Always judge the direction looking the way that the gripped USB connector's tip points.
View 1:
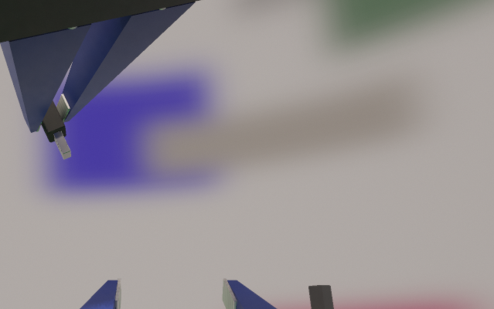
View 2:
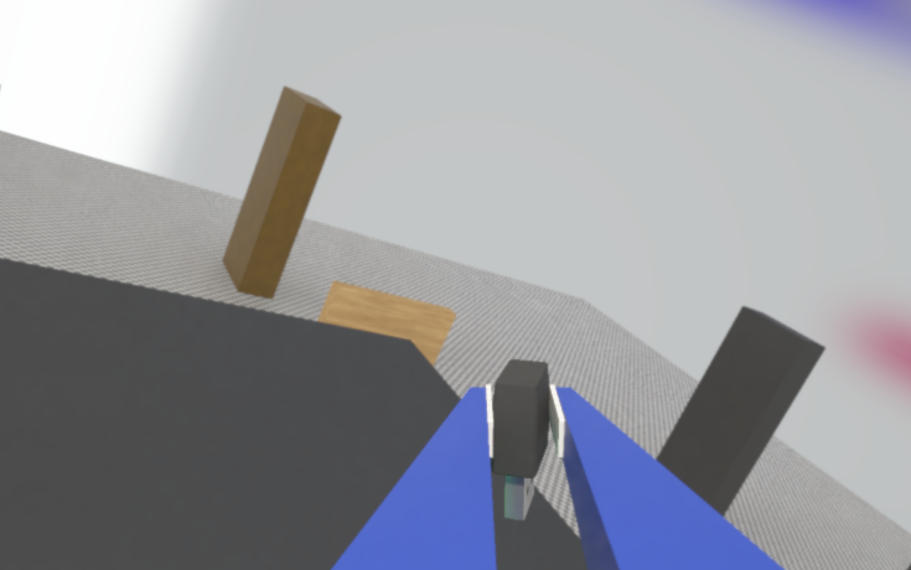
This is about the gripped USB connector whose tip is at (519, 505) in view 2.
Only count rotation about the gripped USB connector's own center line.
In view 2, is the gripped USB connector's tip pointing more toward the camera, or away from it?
Away
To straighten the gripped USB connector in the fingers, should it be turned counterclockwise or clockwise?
Counterclockwise
